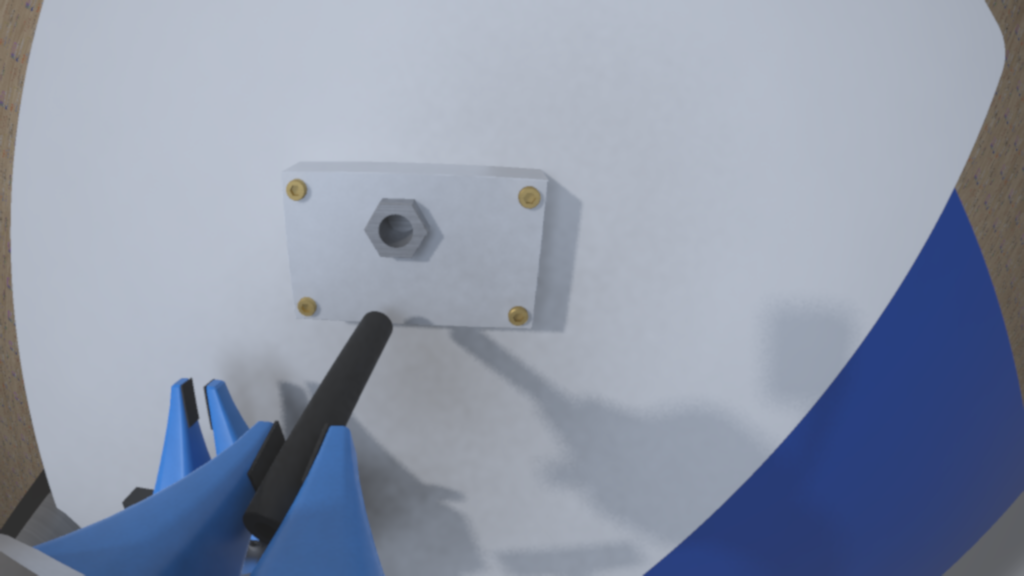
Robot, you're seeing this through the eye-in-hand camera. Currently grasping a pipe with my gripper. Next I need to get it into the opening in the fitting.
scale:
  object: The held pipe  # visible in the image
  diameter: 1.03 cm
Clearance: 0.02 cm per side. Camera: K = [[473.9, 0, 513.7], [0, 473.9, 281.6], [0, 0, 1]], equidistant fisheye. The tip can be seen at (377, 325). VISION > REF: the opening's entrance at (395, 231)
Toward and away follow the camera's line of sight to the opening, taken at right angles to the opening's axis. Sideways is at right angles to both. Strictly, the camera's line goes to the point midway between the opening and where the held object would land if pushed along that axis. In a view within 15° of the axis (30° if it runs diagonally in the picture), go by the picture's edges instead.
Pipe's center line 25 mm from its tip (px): (351, 370)
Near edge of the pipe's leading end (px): (382, 312)
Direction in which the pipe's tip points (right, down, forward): [0.02, -0.39, 0.92]
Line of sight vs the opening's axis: 21 degrees
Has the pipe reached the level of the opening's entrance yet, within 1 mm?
No
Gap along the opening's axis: 7.9 mm
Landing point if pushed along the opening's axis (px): (381, 313)
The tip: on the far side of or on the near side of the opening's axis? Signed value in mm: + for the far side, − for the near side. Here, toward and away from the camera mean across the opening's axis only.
28.1
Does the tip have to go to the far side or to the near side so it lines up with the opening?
Near side
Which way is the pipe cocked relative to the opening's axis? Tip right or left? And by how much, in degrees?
Right, 6 degrees
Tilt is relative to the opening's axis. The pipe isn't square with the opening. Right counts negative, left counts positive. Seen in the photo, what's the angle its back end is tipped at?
6°
